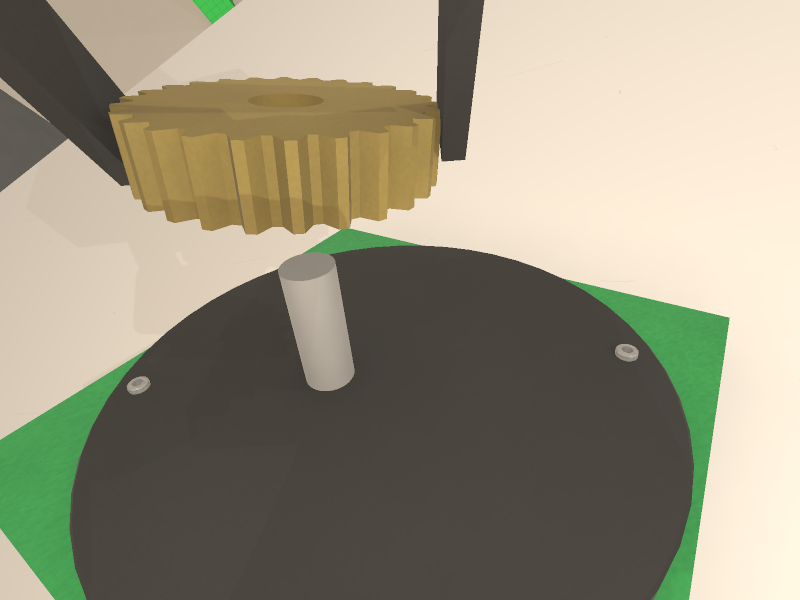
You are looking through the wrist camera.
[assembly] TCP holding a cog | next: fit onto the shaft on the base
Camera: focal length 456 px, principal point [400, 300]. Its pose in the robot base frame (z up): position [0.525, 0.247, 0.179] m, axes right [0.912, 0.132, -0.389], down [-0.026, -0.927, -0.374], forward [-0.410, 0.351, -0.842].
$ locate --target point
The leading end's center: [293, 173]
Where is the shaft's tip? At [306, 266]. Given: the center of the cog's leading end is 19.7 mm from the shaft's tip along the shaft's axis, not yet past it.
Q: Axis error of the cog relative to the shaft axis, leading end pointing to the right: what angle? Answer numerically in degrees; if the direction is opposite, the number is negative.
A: -6
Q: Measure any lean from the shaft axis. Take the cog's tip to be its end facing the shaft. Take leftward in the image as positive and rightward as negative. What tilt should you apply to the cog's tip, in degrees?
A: -6°
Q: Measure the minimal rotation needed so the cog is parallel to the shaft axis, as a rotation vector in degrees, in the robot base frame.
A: [3, -5, 3]
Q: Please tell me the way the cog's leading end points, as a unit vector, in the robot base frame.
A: [-0.28, -0.59, -0.76]
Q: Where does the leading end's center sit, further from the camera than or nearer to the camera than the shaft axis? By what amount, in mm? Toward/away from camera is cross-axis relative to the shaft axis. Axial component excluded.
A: further, 4.7 mm
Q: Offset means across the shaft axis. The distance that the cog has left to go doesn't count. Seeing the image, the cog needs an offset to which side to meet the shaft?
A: The left
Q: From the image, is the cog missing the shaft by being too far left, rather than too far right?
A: No
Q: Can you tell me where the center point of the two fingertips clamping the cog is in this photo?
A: [293, 148]
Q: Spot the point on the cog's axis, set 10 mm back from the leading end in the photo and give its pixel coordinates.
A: [288, 123]
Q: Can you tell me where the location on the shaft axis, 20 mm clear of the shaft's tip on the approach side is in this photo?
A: [288, 179]
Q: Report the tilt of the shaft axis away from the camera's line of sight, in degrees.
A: 62°
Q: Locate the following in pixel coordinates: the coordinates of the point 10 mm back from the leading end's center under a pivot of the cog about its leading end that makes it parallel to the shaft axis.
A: [282, 123]
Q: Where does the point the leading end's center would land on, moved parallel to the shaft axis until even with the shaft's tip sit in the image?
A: [310, 255]
